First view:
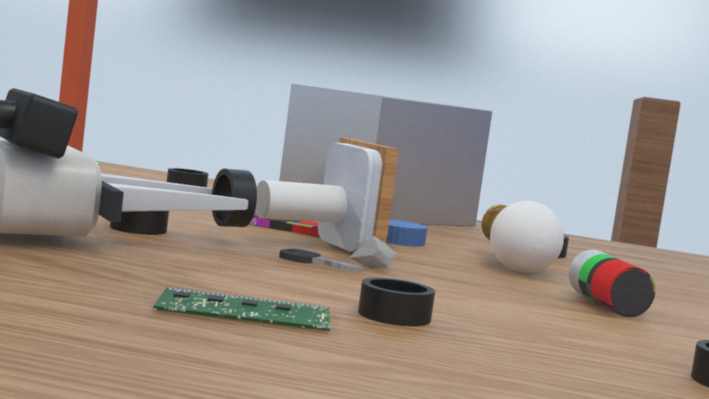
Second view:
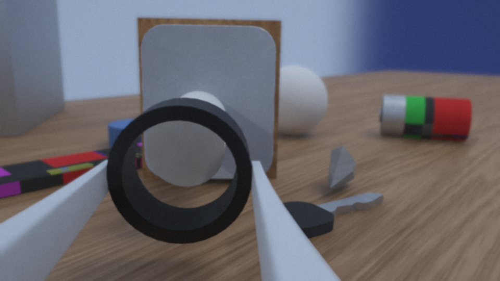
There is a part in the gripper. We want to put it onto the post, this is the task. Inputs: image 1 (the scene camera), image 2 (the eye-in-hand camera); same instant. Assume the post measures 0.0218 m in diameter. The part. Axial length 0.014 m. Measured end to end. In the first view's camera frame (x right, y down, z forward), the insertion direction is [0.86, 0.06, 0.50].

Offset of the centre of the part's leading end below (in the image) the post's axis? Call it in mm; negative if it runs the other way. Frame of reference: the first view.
0
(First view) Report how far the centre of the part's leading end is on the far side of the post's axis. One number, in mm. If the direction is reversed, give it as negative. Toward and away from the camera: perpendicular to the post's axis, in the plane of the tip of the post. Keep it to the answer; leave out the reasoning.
-1
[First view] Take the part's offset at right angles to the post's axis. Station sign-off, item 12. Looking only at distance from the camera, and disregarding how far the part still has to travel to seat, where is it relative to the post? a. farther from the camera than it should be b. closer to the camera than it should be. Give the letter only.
b
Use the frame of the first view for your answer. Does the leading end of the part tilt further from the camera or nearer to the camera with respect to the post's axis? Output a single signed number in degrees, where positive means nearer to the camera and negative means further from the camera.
0
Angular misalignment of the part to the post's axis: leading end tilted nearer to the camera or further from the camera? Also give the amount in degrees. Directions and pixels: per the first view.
0°
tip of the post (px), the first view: x=262, y=199
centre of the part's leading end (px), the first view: x=245, y=198
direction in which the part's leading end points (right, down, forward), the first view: [0.86, 0.06, 0.50]
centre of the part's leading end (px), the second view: x=186, y=160
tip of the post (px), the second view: x=185, y=149
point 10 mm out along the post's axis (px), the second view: x=181, y=158
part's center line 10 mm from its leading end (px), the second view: x=181, y=172
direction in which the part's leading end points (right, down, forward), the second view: [-0.04, -0.22, 0.97]
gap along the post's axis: 11 mm
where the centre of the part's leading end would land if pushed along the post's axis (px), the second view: x=190, y=150
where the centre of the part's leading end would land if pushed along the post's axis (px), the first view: x=262, y=200
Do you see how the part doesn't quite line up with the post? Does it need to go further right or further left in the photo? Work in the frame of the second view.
It needs to go further left.
